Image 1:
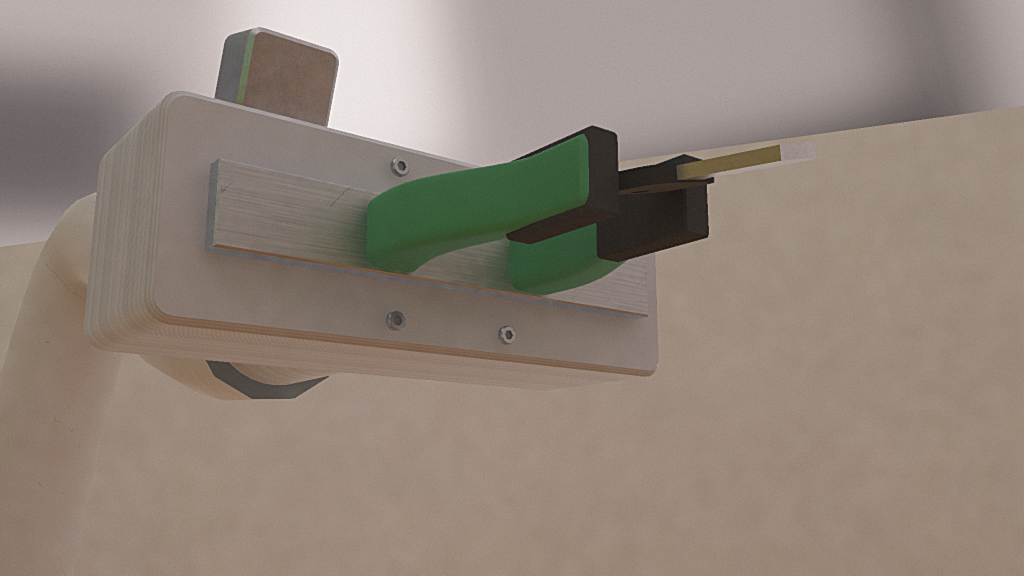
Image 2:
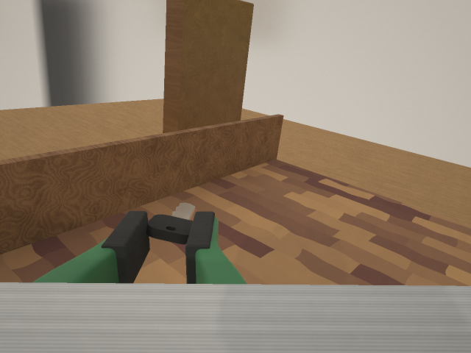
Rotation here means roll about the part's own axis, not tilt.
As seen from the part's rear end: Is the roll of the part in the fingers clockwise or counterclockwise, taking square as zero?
clockwise

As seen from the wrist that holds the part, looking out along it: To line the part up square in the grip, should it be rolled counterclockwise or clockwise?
counterclockwise

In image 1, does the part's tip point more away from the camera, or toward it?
toward

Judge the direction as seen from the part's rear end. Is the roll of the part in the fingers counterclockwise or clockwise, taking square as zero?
clockwise
